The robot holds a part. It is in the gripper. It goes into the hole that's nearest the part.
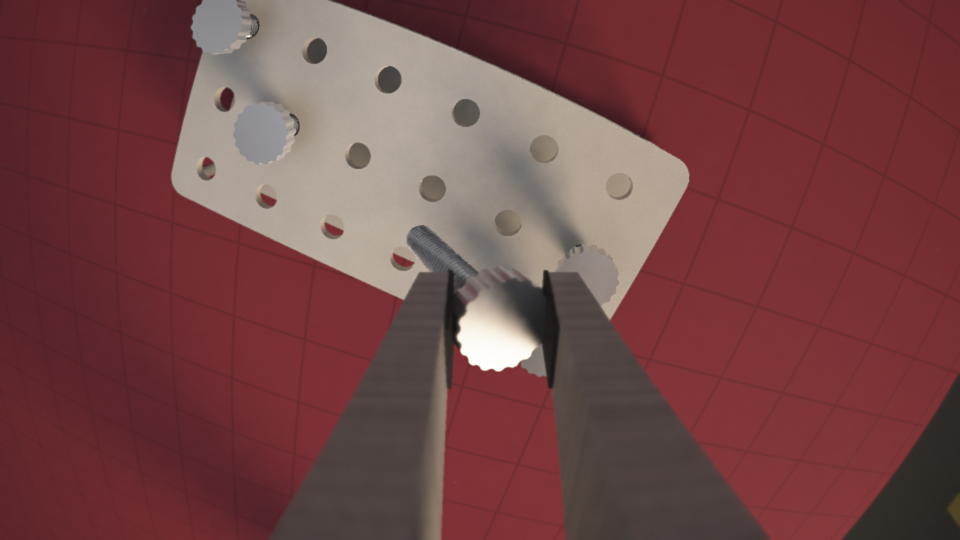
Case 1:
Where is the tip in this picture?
x=419, y=238
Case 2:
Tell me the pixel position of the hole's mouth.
x=432, y=188
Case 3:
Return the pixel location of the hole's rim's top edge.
x=431, y=175
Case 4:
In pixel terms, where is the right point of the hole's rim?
x=445, y=188
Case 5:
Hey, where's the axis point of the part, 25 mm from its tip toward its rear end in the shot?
x=451, y=270
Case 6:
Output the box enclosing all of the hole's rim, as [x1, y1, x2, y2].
[418, 175, 445, 202]
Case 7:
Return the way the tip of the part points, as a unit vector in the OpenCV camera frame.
[-0.39, -0.35, 0.85]
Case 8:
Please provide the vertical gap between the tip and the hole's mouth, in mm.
30.1 mm
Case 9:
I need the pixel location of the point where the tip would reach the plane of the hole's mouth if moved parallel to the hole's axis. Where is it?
x=437, y=209
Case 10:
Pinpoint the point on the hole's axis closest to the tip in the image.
x=413, y=213
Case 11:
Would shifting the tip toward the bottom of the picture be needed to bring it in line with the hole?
no
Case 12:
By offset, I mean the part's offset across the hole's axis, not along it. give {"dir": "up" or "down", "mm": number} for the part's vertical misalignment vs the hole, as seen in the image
{"dir": "down", "mm": 7.0}
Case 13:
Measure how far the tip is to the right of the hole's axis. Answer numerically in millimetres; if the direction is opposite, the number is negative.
1.4
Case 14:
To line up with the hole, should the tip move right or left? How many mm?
left, 1.4 mm
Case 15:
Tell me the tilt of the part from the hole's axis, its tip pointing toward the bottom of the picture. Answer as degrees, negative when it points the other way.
-1
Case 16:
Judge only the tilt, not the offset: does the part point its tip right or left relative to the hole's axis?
left
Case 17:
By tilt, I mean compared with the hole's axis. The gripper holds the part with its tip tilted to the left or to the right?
The tip is tilted to the left.
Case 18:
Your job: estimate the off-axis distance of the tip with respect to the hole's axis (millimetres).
7.1 mm
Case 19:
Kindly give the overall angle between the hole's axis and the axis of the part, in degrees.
28 degrees
